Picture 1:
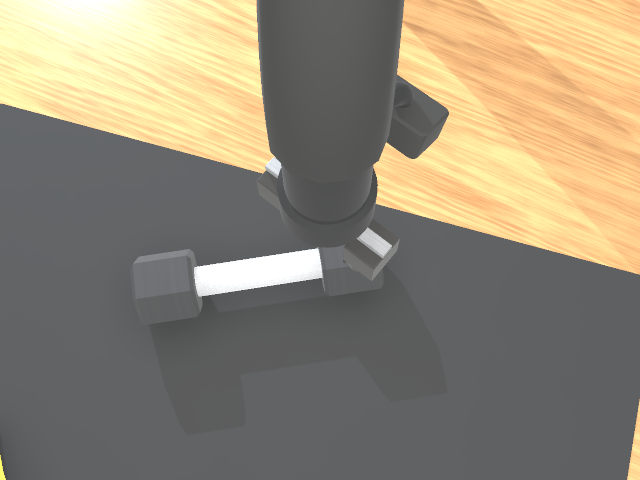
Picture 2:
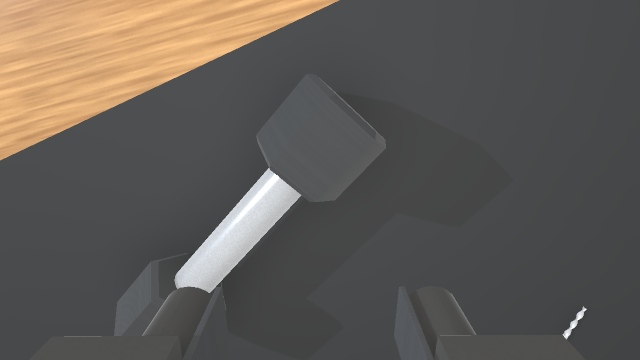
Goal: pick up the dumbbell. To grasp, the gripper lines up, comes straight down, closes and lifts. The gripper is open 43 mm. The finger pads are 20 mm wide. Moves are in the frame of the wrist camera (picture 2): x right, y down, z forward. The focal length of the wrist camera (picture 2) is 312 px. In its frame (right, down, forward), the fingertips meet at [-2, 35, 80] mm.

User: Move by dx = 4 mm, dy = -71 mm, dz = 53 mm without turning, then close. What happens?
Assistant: The fingers miss it, and close on air.
